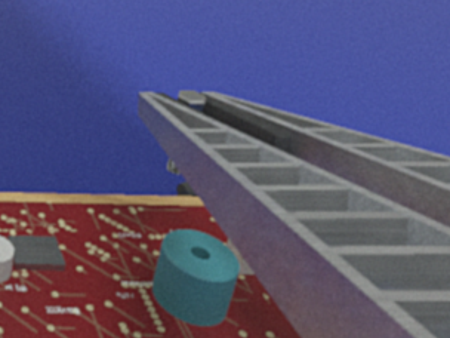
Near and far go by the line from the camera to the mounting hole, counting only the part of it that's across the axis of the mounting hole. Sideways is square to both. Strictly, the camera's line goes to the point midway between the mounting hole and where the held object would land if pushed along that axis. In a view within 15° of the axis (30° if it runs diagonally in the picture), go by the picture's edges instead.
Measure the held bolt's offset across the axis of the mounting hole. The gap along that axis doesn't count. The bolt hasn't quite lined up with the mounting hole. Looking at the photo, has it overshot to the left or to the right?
It has overshot to the left.
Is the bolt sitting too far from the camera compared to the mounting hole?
Yes
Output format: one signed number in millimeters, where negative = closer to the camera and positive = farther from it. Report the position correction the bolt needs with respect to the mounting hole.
-11.0
